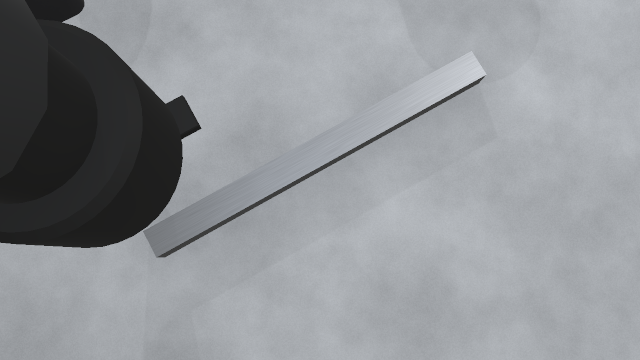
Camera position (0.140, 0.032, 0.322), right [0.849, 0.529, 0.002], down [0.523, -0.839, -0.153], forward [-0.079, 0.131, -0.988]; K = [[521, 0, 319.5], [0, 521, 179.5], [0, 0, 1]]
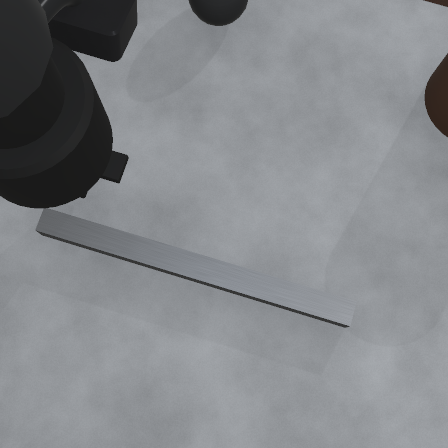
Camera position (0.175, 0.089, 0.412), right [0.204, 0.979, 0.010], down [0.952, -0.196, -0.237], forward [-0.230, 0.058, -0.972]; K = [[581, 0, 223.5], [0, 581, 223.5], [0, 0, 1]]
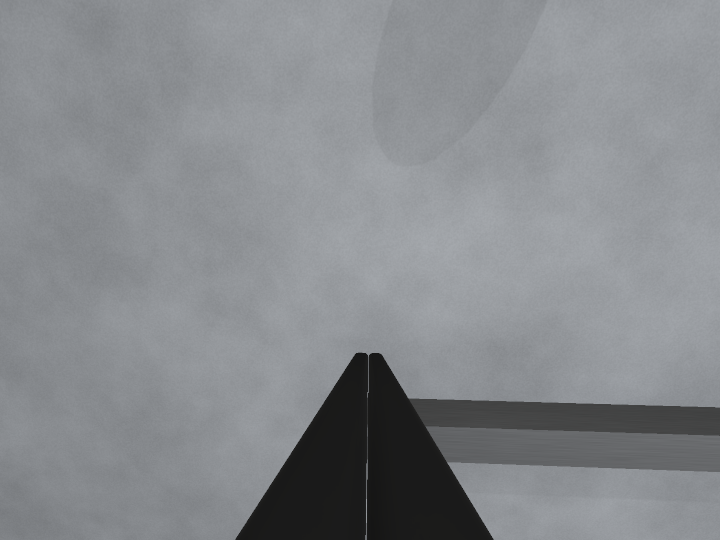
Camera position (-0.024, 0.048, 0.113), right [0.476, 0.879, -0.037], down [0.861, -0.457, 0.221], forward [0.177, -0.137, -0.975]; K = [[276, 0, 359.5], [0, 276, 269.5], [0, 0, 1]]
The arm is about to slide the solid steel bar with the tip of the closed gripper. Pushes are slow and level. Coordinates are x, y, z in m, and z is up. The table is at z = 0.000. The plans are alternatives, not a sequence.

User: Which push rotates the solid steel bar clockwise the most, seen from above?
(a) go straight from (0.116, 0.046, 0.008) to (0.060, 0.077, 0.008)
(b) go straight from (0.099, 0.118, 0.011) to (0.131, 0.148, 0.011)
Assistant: (a)

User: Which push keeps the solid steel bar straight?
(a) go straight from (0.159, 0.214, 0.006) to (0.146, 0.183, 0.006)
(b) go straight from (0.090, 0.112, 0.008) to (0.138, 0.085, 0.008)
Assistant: (a)

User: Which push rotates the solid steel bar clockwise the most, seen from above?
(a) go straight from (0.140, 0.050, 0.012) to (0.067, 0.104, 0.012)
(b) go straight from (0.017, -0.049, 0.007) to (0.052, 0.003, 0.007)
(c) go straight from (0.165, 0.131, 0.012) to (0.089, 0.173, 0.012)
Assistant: (a)

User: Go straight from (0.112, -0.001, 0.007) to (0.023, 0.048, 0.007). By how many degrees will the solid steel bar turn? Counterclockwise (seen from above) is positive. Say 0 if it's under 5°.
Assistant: -29
